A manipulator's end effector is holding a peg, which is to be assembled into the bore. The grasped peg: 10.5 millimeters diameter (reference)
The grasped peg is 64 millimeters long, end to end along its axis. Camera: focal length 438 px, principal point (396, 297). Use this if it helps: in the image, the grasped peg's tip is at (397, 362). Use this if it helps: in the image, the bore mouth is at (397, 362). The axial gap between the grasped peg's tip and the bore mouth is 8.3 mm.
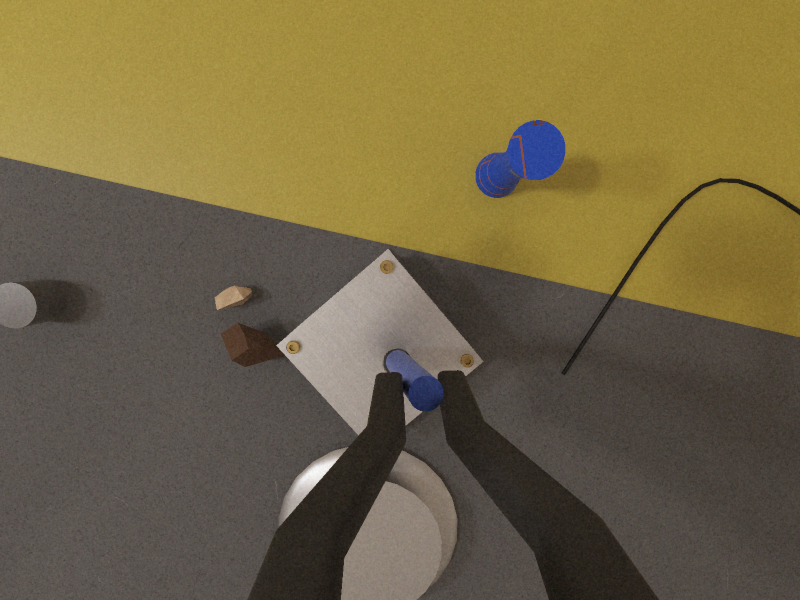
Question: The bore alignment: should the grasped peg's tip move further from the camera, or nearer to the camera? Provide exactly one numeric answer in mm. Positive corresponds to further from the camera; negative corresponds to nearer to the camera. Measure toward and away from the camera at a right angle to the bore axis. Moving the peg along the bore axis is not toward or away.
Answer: 2.7

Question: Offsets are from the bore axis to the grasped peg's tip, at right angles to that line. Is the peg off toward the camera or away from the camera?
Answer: toward the camera

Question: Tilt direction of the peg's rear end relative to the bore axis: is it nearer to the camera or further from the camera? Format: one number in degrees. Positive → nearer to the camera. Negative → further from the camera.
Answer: 6.7

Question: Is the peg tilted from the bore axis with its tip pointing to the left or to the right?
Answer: left

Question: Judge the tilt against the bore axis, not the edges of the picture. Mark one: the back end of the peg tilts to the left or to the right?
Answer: right

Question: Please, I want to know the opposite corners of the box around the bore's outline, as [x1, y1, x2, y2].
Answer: [383, 348, 411, 376]

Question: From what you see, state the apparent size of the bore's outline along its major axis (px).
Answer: 29

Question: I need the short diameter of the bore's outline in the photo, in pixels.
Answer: 28

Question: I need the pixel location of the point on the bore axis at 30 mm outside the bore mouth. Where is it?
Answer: (399, 383)

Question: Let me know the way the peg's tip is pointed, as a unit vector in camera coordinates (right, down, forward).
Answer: [-0.13, 0.00, 0.99]

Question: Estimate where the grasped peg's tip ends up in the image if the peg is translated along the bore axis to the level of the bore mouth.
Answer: (397, 357)
